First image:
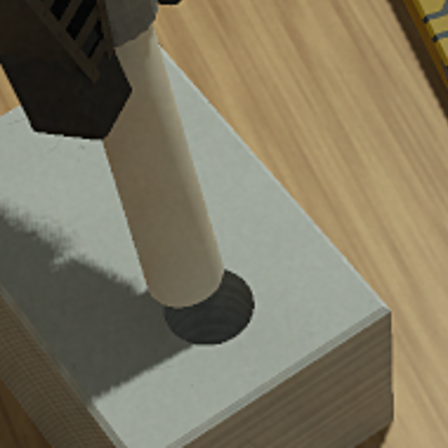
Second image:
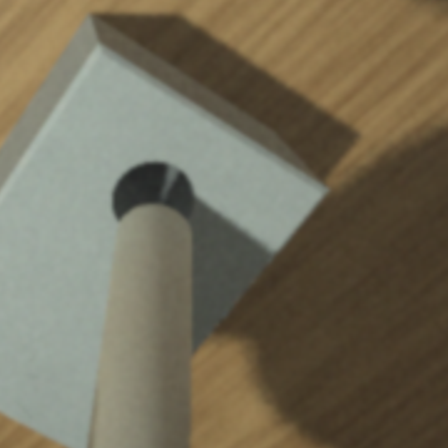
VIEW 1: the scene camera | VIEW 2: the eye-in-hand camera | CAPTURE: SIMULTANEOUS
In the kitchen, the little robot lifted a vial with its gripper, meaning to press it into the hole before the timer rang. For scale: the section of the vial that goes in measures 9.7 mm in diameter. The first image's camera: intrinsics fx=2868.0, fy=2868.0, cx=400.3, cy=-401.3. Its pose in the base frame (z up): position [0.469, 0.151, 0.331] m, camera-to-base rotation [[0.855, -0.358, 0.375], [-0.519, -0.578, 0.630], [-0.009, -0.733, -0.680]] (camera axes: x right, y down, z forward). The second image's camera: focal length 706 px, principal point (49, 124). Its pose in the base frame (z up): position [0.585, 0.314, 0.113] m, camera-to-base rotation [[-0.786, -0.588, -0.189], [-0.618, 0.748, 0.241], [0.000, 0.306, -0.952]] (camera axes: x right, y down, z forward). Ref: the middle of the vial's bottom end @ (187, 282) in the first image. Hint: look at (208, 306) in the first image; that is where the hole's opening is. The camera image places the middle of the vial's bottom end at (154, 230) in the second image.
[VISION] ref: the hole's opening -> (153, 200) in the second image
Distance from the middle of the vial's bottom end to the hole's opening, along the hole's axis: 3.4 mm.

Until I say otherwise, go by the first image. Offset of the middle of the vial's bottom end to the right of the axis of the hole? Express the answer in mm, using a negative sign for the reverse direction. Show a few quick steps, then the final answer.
Tip at (187, 282), hole at (208, 306)
Gap along the axis ≈ 3.4 mm
Pushed straight in, it lands at (189, 298)
Its miss has a component of 18.9 px to the left
Scale that way ≈ 8.12 px/mm
Offset = 18.9 / 8.12 = 2.3 mm
Answer: -2.3

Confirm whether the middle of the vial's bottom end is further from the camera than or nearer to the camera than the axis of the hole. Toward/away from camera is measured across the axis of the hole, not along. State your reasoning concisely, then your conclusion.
The first image: tip at (187, 282), hole at (208, 306)
The second image: tip at (154, 230), hole at (153, 200)
Let g be the gap along the axis, d the offset away from the first image's camera, and s the offset to the right in the first image
s ≈ -2.3 mm
In the first image it looks 3.1 mm out along the axis: 0.55 g + 0.83 d = 3.1
In the second image it looks -1.1 mm across the axis (right is positive): -0.99 d - 0.15 s = -1.1
Solving: g = 3.4 mm, d = 1.5 mm
Answer: Further

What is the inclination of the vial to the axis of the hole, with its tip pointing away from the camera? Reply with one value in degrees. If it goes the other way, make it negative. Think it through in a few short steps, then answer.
Tip at (187, 282)
30 mm back along its center line: (129, 90)
If it were straight, that would be at (172, 134)
The difference has a component of 56.6 px further from the camera
At about 6.88 px/mm, that's 56.6 / 6.88 = 8.2 mm
Its back end leans asin(8.2 / 30) = 16° that way, so its tip points nearer to the camera
Answer: -16

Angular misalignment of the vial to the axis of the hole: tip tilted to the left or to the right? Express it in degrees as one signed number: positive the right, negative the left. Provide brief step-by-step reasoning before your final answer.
Tip at (187, 282)
30 mm back along its center line: (129, 90)
If it were straight, that would be at (172, 134)
The difference has a component of 38.4 px to the left
At about 8.59 px/mm, that's 38.4 / 8.59 = 4.5 mm
Its back end leans asin(4.5 / 30) = 9° that way, so its tip points to the right
Answer: 9
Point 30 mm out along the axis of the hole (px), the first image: (194, 160)
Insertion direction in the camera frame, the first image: [0.01, 0.73, 0.68]
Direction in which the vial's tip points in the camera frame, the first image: [0.19, 0.87, 0.46]
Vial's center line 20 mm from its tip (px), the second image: (145, 353)
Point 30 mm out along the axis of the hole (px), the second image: (197, 330)
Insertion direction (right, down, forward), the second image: [0.00, -0.31, 0.95]
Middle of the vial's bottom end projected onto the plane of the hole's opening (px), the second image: (150, 218)

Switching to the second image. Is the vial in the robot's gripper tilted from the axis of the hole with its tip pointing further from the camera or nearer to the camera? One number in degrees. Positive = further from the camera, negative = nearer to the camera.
-11

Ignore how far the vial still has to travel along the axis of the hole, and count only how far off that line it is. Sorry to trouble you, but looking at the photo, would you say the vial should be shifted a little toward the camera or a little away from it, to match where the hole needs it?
toward

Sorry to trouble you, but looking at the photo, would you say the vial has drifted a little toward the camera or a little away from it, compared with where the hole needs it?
away
